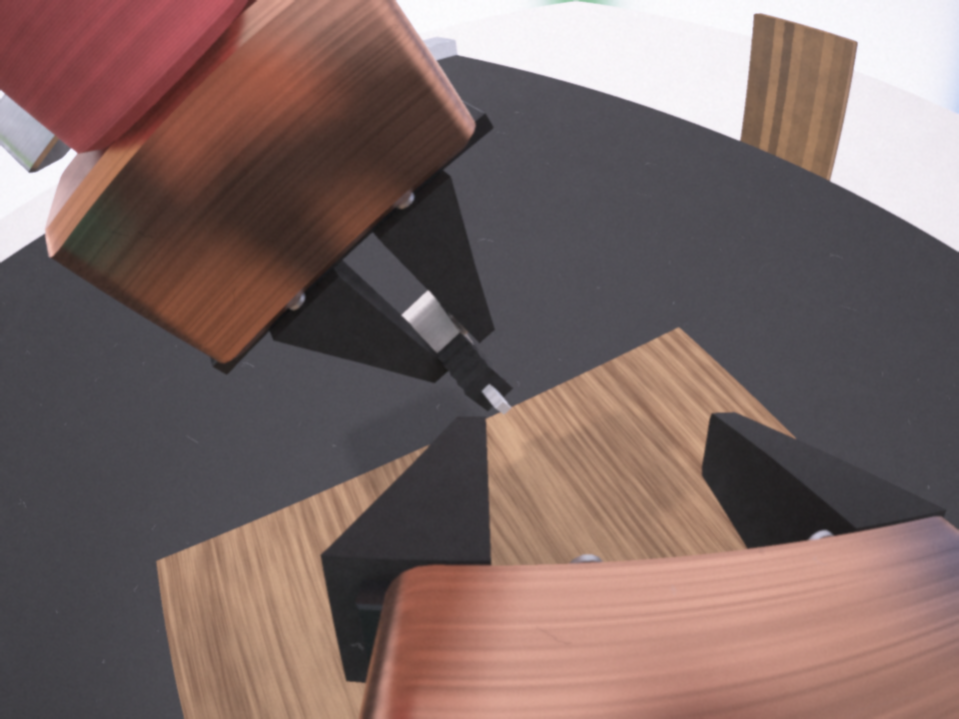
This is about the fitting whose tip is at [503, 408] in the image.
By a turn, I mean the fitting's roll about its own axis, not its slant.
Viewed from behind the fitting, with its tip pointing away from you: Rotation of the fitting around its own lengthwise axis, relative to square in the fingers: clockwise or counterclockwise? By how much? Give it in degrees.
2° clockwise
